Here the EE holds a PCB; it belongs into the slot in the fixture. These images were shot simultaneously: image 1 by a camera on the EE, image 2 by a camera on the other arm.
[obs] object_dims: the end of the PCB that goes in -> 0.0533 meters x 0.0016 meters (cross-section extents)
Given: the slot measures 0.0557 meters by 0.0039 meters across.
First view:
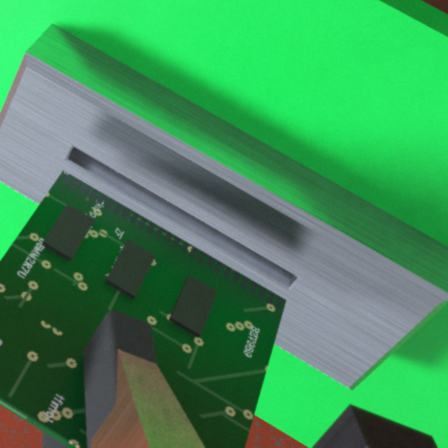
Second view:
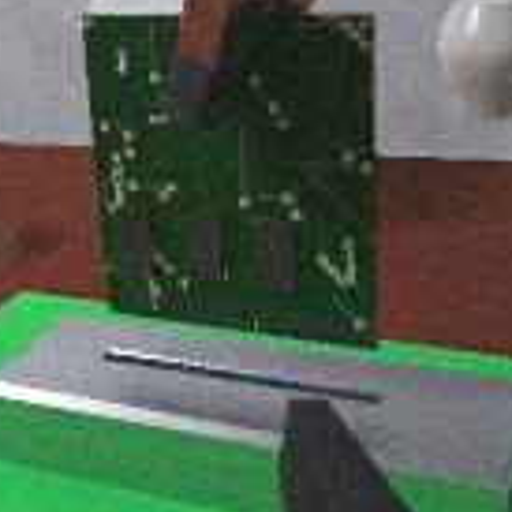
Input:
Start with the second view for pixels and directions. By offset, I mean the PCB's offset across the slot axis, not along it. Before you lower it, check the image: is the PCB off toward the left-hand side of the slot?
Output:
No

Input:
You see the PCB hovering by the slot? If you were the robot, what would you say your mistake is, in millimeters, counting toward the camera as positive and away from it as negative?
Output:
-2 mm

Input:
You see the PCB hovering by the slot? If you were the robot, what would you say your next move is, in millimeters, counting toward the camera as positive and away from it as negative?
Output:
+2 mm

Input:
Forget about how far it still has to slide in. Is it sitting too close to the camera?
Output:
No
